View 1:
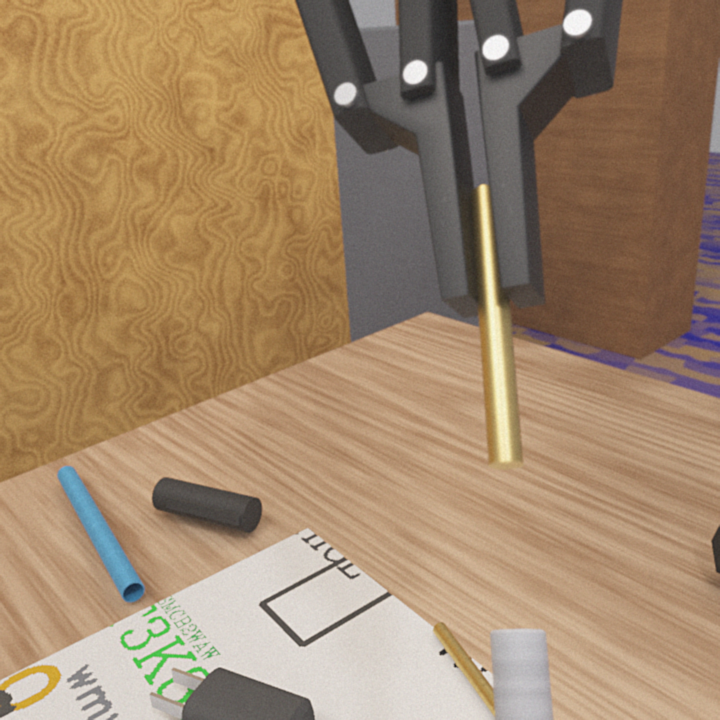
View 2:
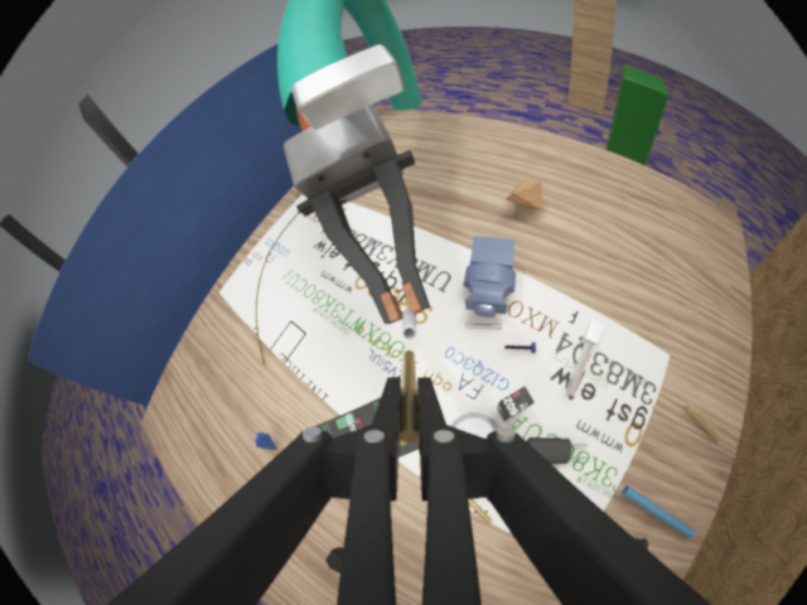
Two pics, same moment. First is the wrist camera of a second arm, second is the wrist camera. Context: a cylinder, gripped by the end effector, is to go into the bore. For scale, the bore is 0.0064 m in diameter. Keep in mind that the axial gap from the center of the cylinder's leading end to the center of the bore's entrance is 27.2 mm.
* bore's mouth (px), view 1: [517, 630]
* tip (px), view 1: [506, 465]
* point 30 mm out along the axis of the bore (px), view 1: [504, 449]
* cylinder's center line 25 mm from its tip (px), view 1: [496, 334]
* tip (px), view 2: [409, 355]
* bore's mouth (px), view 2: [409, 333]
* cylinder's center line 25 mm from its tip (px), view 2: [409, 383]
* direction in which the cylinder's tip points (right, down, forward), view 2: [0.00, -0.32, 0.95]
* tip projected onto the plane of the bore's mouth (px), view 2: [409, 333]
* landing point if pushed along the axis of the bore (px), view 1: [518, 630]
